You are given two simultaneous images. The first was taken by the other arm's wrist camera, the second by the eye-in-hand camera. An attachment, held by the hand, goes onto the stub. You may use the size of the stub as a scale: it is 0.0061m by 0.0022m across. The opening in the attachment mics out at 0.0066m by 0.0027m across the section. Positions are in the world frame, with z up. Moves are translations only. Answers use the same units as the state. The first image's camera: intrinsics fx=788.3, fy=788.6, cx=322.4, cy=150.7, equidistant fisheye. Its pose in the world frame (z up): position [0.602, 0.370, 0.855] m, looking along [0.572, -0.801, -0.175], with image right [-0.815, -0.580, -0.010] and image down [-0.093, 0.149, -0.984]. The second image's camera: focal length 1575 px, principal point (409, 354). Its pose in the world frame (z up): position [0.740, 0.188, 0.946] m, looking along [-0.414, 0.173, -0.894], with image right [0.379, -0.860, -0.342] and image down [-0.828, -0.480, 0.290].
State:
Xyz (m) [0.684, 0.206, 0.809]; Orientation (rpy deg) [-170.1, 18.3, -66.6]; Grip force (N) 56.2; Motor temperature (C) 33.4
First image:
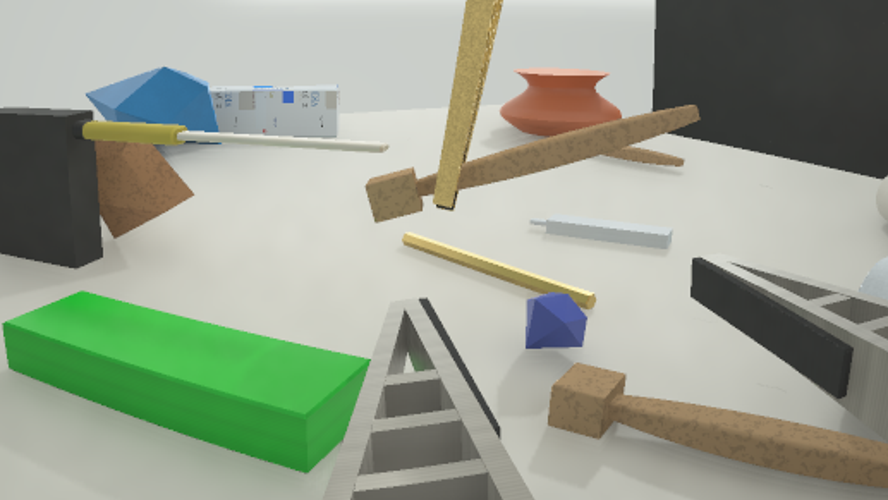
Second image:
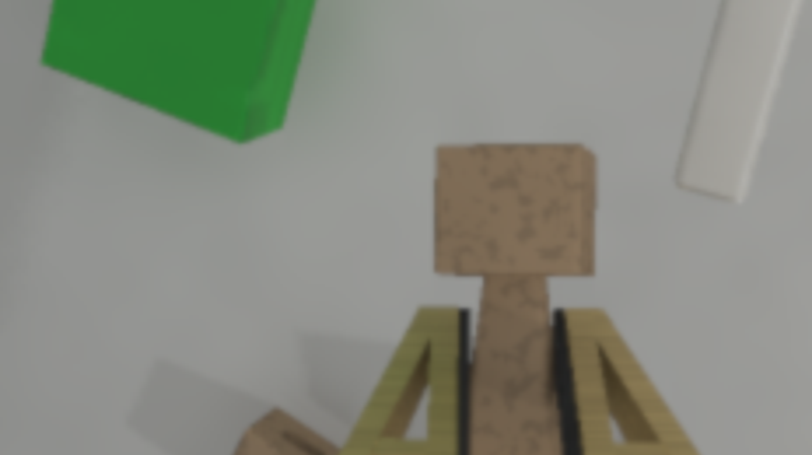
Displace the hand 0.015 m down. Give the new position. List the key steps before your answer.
Now at [0.684, 0.206, 0.809]
Move by [0.000, 0.000, -0.015]
x: 0.684 + 0.000 = 0.684
y: 0.206 + 0.000 = 0.206
z: 0.809 - 0.015 = 0.794
Final answer: [0.684, 0.206, 0.794]
